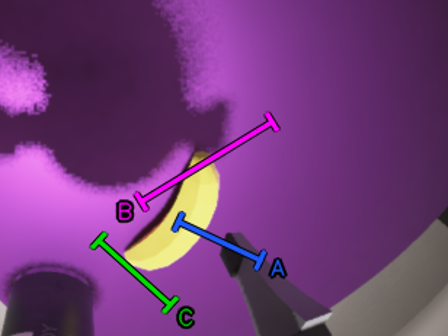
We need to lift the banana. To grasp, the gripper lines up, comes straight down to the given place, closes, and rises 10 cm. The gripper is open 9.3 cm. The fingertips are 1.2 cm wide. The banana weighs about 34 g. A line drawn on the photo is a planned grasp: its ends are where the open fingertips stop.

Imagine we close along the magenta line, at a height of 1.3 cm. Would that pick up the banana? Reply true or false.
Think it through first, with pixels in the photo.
Open fingertips: (141, 201) and (272, 122)
Way in: clear.
The fingers overlap it by 0.6 cm from their tips.
They only catch its edge, so the first finger pushes it aside.
Answer: false
